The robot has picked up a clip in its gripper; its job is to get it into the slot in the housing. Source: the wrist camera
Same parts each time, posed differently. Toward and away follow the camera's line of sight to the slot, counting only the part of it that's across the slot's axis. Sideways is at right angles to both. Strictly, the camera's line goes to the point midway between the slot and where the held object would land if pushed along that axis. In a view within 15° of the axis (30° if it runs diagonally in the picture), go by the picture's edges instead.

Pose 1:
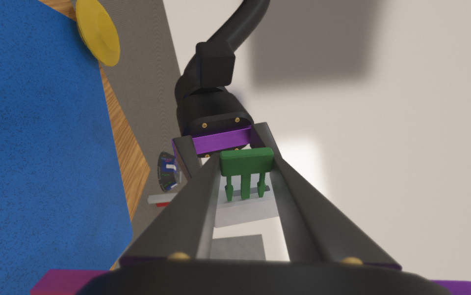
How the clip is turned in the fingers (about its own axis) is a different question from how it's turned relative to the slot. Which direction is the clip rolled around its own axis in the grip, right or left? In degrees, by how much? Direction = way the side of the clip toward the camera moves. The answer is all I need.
Right, 10 degrees

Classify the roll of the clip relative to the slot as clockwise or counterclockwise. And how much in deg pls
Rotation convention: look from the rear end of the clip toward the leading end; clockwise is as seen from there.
Clockwise, 3 degrees

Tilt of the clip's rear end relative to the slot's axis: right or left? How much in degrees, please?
Left, 1 degree

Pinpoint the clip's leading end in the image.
(244, 196)

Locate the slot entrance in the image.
(251, 190)

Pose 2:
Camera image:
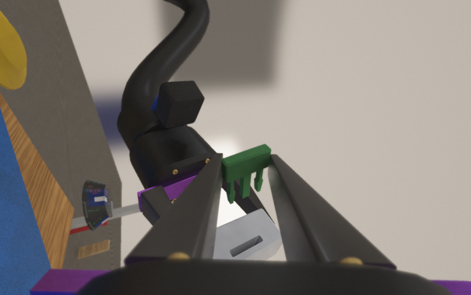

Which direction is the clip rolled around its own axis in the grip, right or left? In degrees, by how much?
Right, 30 degrees

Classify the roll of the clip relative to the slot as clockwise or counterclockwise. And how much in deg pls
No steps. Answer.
Clockwise, 2 degrees

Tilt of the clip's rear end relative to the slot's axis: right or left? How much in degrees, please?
Left, 9 degrees

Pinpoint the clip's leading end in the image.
(244, 195)

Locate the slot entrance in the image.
(246, 245)

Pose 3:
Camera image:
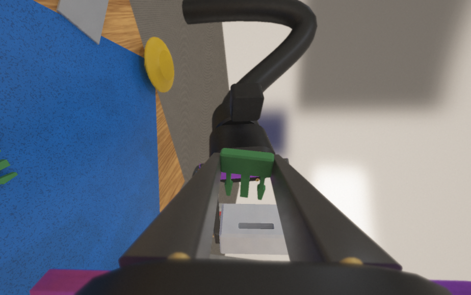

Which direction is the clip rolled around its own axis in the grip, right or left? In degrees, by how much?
Left, 7 degrees

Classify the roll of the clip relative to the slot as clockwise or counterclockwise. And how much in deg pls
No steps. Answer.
Clockwise, 7 degrees

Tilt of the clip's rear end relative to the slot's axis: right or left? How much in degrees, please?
Right, 1 degree

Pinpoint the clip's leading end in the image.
(244, 195)

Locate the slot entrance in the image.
(256, 225)

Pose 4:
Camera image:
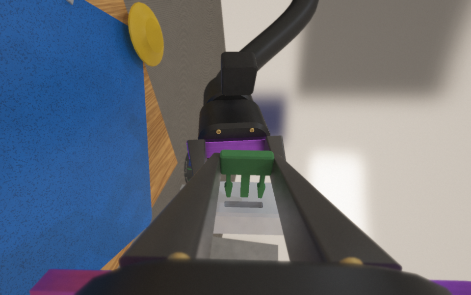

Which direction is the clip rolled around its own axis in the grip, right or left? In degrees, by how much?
0 degrees

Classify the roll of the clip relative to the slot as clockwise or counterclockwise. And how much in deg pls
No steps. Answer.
0 degrees

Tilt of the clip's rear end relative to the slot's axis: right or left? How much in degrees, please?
0 degrees

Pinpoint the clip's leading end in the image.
(244, 195)

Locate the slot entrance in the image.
(243, 204)

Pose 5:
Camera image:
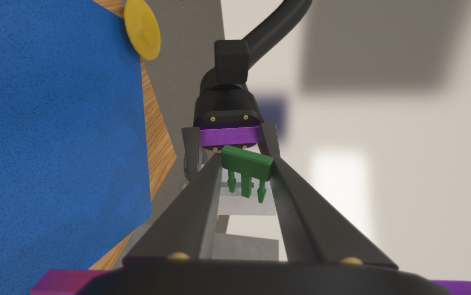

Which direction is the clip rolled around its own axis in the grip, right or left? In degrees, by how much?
Left, 24 degrees

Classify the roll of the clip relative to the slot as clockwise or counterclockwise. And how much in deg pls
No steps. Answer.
Clockwise, 24 degrees

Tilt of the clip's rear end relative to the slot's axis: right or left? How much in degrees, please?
Left, 2 degrees

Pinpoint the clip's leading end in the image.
(246, 195)

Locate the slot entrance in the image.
(234, 184)

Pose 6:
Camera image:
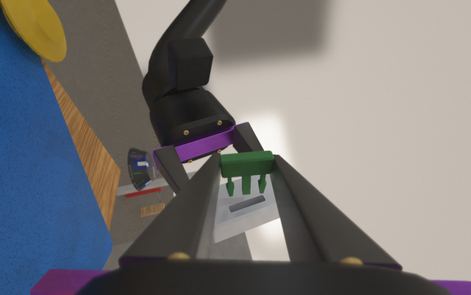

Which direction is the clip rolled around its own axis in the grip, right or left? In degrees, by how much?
Right, 6 degrees

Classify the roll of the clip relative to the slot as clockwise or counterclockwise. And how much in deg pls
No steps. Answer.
Clockwise, 17 degrees

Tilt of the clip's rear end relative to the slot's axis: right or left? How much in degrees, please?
Left, 5 degrees

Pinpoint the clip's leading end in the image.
(246, 192)

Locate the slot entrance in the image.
(247, 203)

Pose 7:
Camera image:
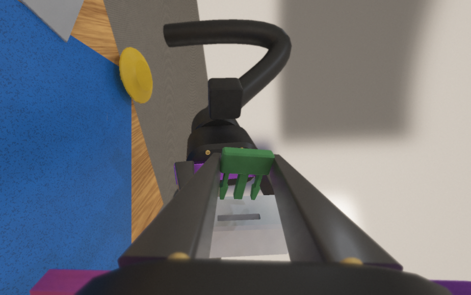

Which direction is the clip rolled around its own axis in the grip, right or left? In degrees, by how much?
Right, 10 degrees

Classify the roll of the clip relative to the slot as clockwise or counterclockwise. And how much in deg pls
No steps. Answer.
Counterclockwise, 6 degrees

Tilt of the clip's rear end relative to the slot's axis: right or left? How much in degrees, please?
Right, 10 degrees

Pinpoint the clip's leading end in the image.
(237, 197)

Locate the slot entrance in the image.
(238, 217)

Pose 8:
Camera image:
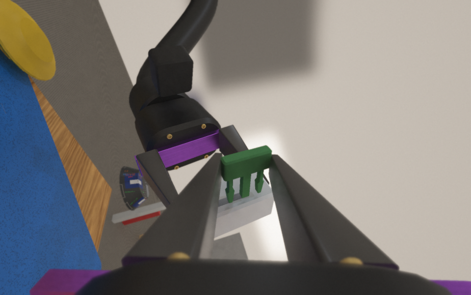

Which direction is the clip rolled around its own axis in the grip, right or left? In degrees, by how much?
Right, 25 degrees

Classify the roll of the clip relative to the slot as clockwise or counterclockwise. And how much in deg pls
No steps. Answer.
Clockwise, 1 degree

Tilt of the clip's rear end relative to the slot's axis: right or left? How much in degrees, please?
0 degrees

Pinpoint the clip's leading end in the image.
(244, 195)

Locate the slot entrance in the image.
(230, 199)
